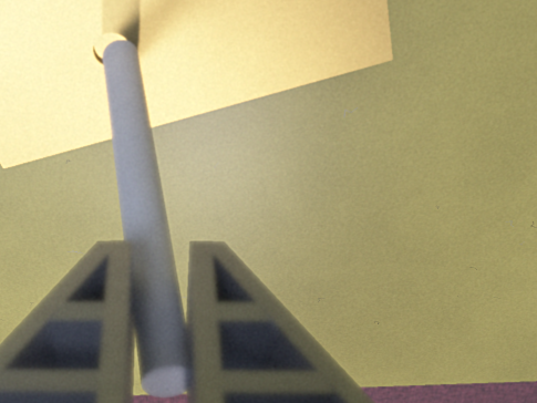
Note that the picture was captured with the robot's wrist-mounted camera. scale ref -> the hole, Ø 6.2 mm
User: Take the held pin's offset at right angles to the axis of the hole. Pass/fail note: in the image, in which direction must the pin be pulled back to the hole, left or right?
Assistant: Left

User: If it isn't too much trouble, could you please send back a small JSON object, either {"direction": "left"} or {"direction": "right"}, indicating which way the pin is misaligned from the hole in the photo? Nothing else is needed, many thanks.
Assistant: {"direction": "right"}

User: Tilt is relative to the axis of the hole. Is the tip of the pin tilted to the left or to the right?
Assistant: The tip is tilted to the left.
